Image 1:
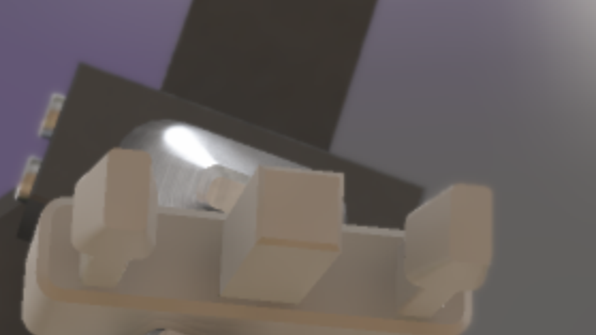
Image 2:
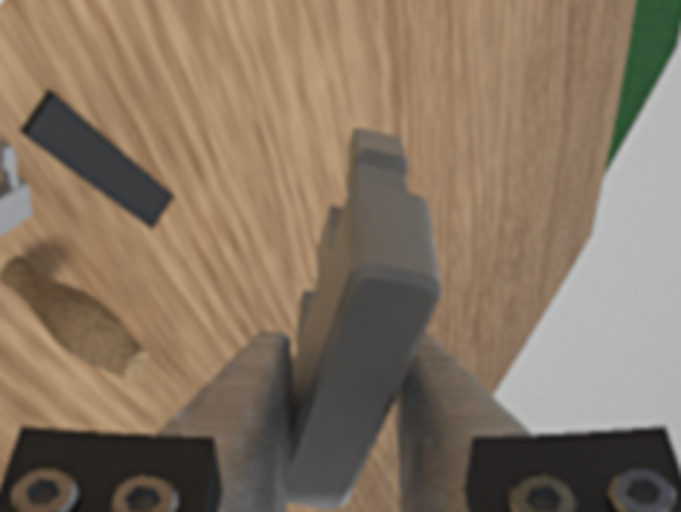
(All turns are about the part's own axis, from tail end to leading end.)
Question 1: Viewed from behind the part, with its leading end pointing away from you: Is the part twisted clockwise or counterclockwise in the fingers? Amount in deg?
15° clockwise
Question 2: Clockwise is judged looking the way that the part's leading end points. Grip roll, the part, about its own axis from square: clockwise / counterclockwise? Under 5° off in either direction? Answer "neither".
Clockwise
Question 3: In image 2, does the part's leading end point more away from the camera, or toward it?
Away
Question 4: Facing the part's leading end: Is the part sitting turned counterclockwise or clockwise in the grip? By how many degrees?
15° counterclockwise
